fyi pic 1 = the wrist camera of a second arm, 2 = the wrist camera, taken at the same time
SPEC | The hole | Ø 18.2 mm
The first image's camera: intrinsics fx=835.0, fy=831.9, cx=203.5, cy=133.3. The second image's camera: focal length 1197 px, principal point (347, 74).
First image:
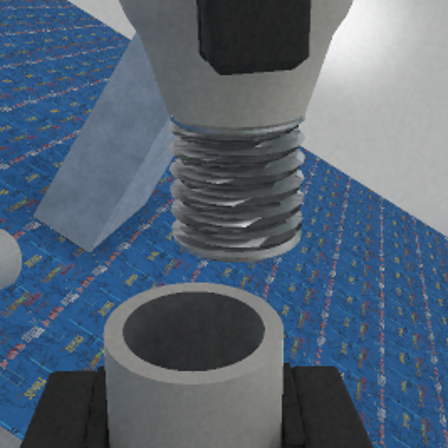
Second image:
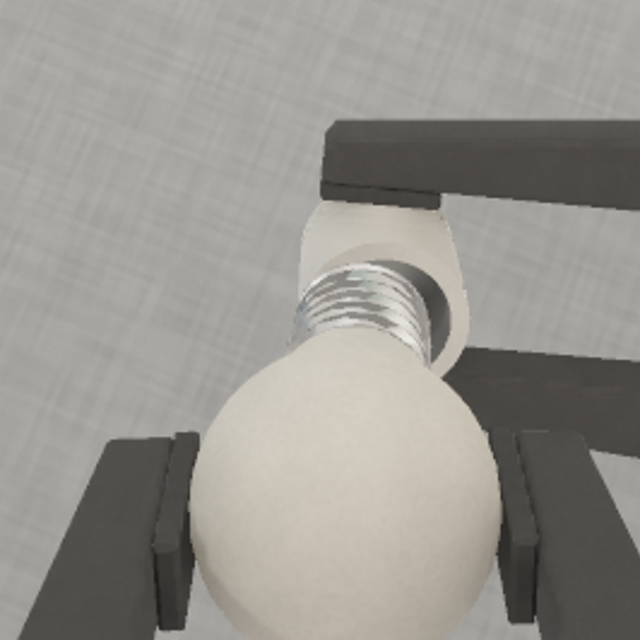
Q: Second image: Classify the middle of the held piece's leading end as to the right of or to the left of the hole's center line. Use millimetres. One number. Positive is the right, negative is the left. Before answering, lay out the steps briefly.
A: Leading end at (361, 321), hole at (383, 322)
Gap along the axis ≈ 11.1 mm
Pushed straight in, it lands at (359, 281)
Its miss has a component of 20.7 px to the left
Scale that way ≈ 7.55 px/mm
Offset = 20.7 / 7.55 = 2.7 mm
Answer: -2.7

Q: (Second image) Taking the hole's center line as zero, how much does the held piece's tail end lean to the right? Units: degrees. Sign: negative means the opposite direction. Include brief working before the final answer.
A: Leading end at (361, 321)
50 mm back along its center line: (335, 612)
If it were straight, that would be at (375, 614)
The difference has a component of 40.3 px to the left
At about 12.07 px/mm, that's 40.3 / 12.07 = 3.3 mm
Its tail end leans asin(3.3 / 50) = 4° that way, so its leading end points to the right
Answer: -4

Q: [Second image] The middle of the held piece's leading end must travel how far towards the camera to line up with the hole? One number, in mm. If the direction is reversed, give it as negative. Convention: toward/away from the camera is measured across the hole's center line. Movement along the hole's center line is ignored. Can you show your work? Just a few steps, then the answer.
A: The second image: leading end at (361, 321), hole at (383, 322)
The first image: leading end at (236, 236), hole at (193, 328)
Let g be the gap along the axis, d the offset away from the second image's camera, and s the offset to the right in the second image
s ≈ -2.7 mm
In the second image it looks -0.2 mm out along the axis: 0.47 g + 0.88 d + 0.02 s = -0.2
In the first image it looks 11.3 mm out along the axis: 0.84 g - 0.09 d - 0.54 s = 11.3
Solving: g = 11.1 mm, d = -6.1 mm
Answer: -6.1
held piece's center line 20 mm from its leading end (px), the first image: (236, 84)
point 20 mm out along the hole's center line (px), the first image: (191, 185)
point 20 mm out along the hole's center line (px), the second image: (390, 404)
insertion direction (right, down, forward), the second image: [-0.01, -0.29, 0.96]
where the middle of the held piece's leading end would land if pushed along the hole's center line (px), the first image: (236, 311)
